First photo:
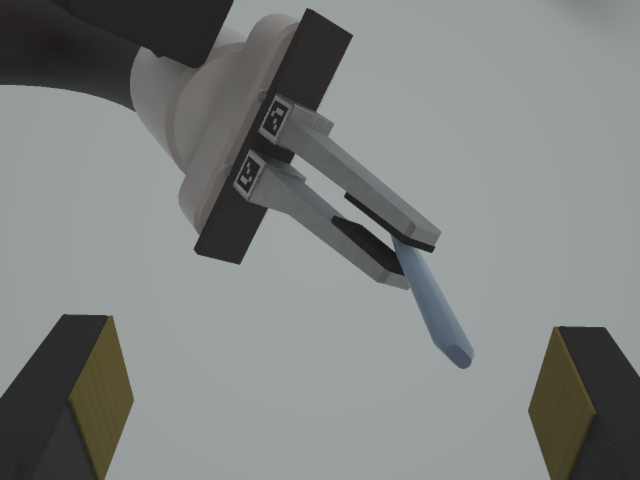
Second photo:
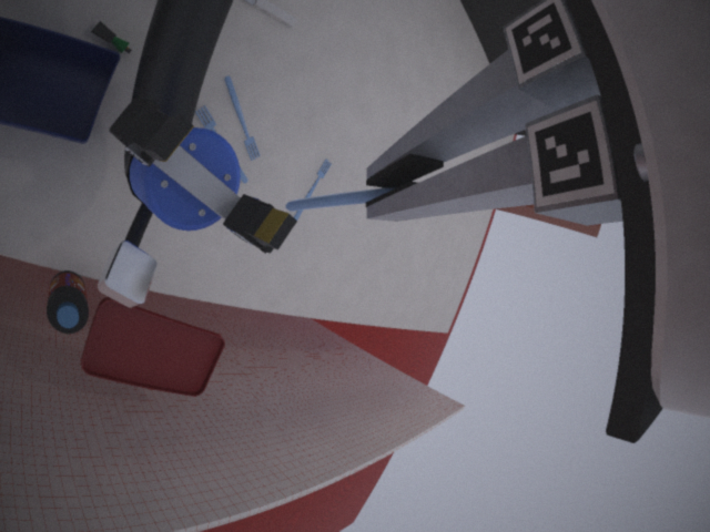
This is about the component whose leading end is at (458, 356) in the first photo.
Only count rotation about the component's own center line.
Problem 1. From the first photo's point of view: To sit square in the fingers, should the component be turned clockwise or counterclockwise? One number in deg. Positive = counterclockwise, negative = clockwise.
+19.6
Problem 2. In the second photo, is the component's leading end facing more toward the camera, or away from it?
Away
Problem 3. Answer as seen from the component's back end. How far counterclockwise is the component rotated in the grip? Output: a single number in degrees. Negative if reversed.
+19.6
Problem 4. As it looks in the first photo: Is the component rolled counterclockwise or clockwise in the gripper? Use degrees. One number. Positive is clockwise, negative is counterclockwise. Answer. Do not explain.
+19.6
